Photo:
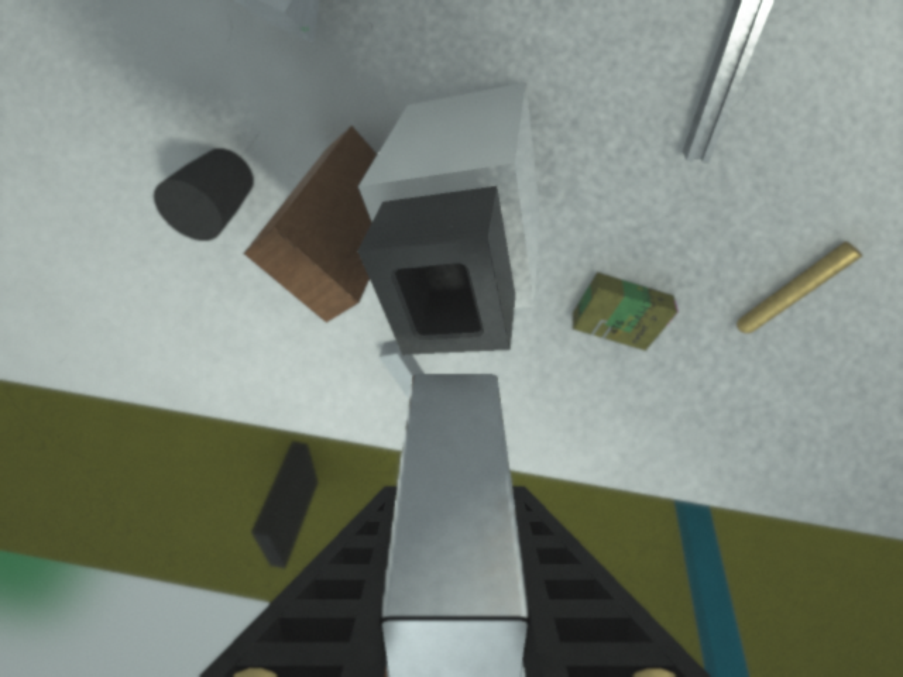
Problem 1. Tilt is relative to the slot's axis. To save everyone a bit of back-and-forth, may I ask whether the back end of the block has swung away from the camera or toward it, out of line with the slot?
Toward
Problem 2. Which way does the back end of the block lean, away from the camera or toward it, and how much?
Toward the camera, 15 degrees.
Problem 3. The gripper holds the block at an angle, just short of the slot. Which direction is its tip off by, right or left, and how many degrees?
Left, 6 degrees
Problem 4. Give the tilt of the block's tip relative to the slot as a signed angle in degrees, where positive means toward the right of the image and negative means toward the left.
-6°
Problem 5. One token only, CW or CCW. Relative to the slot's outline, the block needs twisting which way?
CCW
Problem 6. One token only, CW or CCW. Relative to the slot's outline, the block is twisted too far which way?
CW
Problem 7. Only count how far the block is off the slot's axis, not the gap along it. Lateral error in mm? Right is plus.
11 mm
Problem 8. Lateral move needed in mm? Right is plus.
-11 mm
